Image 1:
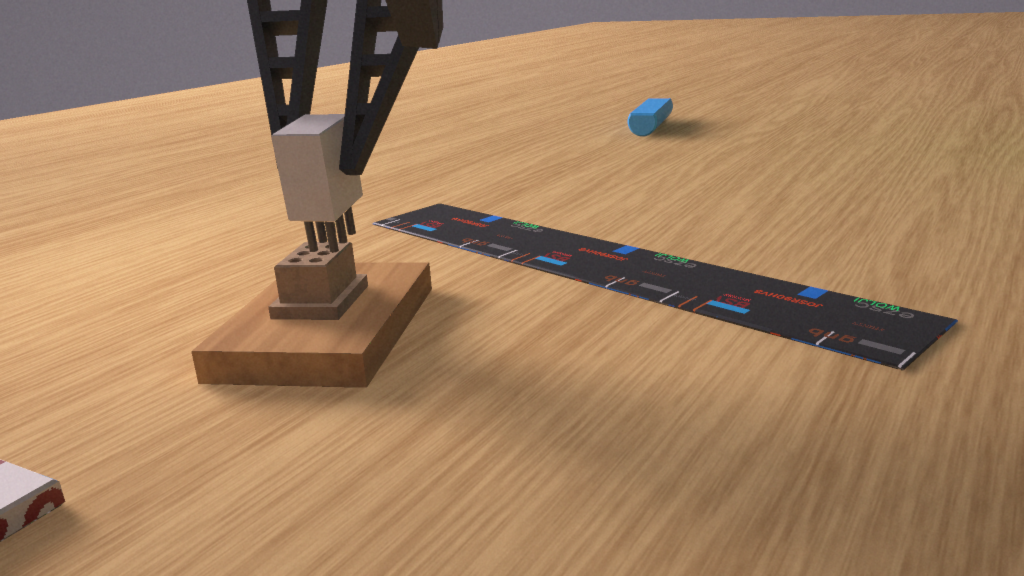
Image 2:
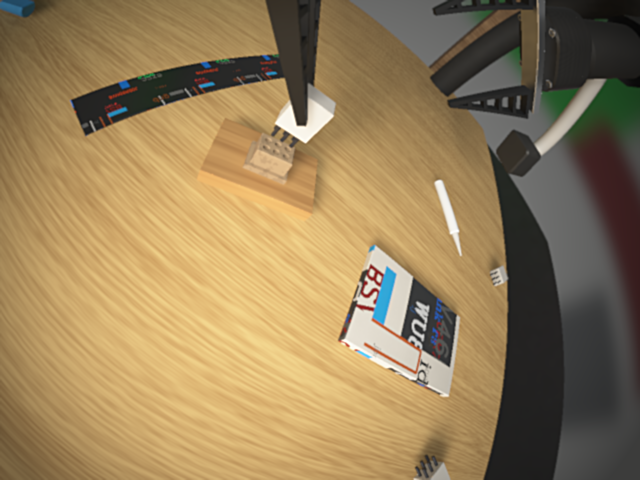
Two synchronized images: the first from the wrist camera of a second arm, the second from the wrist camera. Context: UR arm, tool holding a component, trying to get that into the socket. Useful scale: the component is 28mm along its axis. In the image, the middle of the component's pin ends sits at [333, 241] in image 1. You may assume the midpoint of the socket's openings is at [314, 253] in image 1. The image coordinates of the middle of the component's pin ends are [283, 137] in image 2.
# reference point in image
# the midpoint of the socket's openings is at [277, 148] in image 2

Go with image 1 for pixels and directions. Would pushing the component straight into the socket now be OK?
Not yet. Swing the component's back end 2° right and 5° away from the camera, pivoting on its tip. Twist it 4° counterclockwise, as seen from its back end. Move the component 4.7 mm left and 2.6 mm away from the camera. Then guide it straight in.
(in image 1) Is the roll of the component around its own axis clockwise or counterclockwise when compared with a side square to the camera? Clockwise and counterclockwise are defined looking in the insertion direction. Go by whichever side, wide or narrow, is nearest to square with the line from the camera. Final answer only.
clockwise
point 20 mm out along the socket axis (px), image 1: [301, 169]
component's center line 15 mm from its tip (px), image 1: [322, 180]
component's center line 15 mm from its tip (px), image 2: [301, 117]
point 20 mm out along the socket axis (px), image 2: [298, 118]
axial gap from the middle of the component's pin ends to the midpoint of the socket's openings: 2.9 mm
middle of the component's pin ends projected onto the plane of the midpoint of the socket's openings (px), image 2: [280, 141]
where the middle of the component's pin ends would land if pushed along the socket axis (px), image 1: [334, 253]
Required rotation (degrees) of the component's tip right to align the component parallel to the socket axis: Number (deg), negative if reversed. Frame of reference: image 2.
6
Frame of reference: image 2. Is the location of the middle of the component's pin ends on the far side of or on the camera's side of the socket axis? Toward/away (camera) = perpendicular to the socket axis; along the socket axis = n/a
far side
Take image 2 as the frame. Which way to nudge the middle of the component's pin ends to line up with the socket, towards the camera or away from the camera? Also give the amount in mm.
5.3 mm towards
